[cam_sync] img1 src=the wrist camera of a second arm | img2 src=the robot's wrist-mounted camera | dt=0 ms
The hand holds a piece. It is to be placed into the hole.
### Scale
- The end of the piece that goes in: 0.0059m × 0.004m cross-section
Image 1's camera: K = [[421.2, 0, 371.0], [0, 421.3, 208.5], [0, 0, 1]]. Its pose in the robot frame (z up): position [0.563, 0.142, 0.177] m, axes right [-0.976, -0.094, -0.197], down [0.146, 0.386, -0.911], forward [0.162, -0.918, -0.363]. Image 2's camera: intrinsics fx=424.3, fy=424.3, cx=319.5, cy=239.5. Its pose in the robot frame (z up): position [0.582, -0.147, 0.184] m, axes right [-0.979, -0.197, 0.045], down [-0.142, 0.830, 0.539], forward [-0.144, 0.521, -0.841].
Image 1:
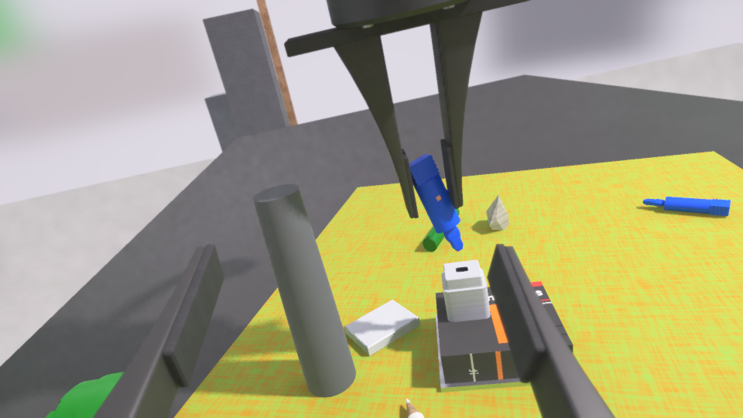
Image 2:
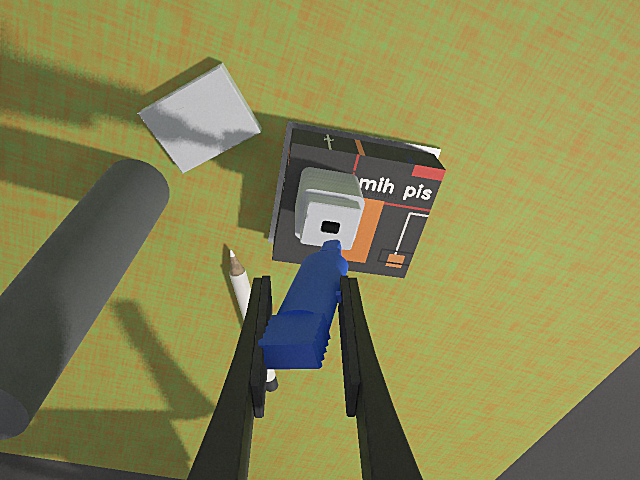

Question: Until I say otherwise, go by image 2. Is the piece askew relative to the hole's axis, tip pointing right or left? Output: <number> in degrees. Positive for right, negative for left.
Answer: +14
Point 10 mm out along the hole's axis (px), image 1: (459, 254)
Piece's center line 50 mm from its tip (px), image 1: (422, 171)
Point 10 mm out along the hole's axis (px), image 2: (332, 241)
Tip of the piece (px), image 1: (459, 249)
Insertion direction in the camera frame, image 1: [0.20, 0.91, 0.36]
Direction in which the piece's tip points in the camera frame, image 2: [0.21, -0.46, 0.86]
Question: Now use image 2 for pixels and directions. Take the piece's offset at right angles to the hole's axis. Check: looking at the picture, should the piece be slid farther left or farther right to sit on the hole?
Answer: Farther left
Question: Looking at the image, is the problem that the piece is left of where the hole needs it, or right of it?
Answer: It's right of it.
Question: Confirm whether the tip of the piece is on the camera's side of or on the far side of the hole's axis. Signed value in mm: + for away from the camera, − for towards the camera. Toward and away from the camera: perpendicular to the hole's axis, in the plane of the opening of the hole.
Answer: -1
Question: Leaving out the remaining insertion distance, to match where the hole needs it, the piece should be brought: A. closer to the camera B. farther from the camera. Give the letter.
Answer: B
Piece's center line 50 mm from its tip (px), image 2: (296, 337)
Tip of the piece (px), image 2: (334, 242)
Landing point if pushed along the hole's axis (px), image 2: (331, 224)
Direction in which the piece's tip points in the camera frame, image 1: [0.45, 0.85, 0.29]
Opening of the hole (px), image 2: (330, 227)
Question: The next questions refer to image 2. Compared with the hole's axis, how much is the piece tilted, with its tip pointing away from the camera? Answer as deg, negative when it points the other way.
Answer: +6
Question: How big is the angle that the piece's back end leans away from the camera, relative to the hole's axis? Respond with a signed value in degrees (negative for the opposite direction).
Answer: -6
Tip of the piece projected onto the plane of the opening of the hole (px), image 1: (462, 268)
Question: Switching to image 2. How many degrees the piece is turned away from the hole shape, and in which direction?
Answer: 24° counterclockwise
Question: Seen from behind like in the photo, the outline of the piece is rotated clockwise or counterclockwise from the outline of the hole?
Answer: counterclockwise
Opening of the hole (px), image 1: (461, 269)
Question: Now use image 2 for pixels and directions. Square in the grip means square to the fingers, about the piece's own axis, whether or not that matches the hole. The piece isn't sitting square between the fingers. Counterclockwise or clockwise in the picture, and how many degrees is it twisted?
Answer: Counterclockwise, 14°
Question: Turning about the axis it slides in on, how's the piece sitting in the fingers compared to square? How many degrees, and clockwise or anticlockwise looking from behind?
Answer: 14 degrees anticlockwise
